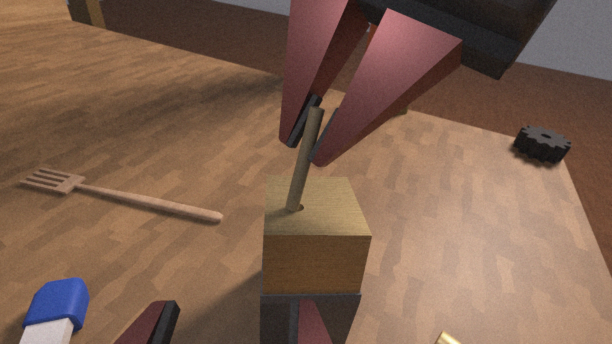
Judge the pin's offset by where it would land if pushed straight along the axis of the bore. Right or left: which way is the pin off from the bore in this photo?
It's off to the left.
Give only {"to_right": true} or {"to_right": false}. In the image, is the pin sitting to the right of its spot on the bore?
{"to_right": false}
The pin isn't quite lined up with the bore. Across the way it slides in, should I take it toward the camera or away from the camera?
away
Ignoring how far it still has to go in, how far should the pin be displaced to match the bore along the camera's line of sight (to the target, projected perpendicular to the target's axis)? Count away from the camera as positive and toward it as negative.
+2.1 mm
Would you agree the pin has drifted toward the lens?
Yes
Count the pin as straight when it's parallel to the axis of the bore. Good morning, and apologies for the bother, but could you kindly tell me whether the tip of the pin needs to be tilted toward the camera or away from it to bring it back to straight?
Away
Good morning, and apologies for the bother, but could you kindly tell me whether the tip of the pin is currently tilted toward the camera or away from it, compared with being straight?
Toward
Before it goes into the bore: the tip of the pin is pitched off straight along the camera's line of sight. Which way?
Toward the lens
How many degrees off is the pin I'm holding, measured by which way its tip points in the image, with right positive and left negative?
-9°
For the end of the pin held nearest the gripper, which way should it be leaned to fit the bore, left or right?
left
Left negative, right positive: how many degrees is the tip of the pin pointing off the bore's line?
-9°
